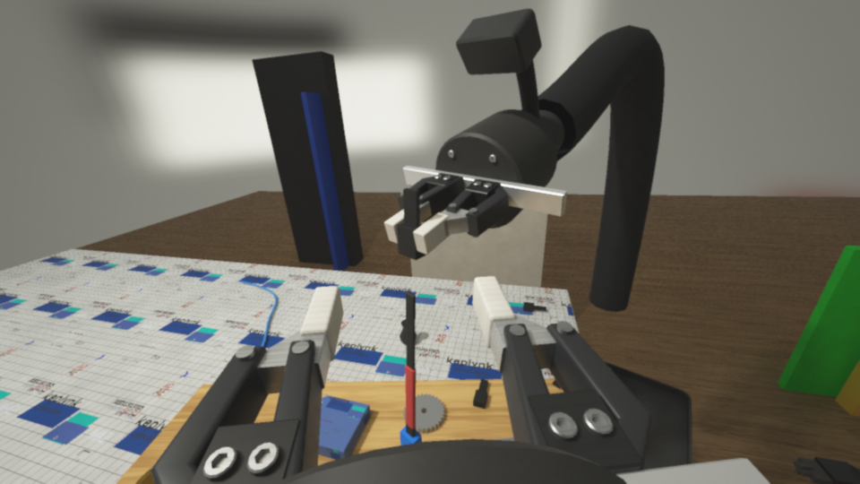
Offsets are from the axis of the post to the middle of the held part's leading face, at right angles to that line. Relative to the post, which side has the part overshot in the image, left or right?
Right

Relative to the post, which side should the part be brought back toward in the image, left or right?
Left

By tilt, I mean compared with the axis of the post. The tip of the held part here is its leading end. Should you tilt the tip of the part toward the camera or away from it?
away

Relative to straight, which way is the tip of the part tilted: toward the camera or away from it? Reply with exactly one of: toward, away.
toward

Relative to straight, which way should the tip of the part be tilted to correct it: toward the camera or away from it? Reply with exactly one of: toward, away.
away
